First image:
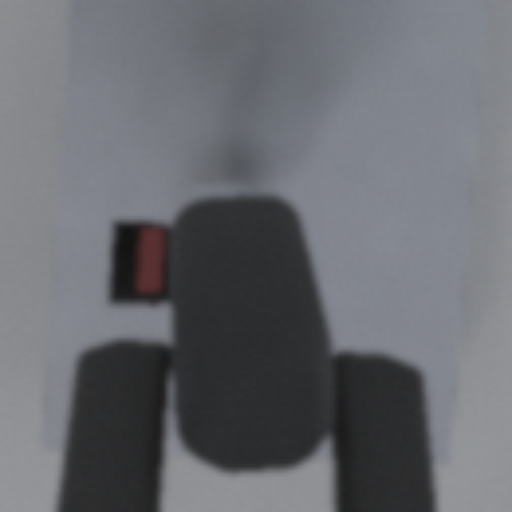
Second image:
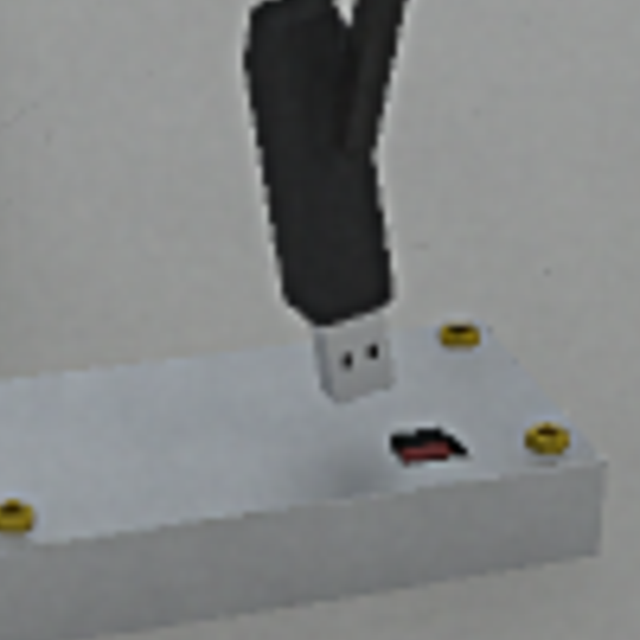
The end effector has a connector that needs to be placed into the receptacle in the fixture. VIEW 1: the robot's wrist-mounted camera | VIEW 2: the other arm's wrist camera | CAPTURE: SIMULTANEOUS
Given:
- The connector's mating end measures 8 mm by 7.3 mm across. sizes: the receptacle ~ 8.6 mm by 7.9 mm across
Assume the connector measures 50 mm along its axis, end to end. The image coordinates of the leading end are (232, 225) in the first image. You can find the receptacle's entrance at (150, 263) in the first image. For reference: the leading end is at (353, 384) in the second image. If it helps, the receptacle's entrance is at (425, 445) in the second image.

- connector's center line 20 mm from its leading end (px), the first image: (241, 288)
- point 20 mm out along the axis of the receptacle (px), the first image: (146, 368)
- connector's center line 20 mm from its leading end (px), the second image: (330, 239)
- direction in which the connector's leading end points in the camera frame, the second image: [0.09, 0.88, 0.46]
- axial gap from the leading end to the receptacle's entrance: 5.6 mm
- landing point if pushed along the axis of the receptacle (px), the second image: (352, 425)
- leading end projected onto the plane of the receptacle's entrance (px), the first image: (231, 200)
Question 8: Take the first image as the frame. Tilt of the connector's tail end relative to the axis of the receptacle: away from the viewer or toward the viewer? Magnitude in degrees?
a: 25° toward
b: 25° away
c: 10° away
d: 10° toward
d
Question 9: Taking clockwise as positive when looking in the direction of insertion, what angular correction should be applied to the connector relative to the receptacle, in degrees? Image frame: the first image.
6°
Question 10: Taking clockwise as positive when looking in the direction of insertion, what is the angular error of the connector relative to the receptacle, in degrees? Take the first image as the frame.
-6°
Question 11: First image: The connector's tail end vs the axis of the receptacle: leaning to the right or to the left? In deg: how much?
1° right
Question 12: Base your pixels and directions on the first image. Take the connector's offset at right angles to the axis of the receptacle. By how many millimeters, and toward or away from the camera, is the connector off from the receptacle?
6.3 mm toward the camera.
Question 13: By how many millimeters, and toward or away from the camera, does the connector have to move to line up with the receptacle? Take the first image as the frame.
6.3 mm away from the camera.
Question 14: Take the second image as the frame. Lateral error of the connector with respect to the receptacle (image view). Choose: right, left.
Left
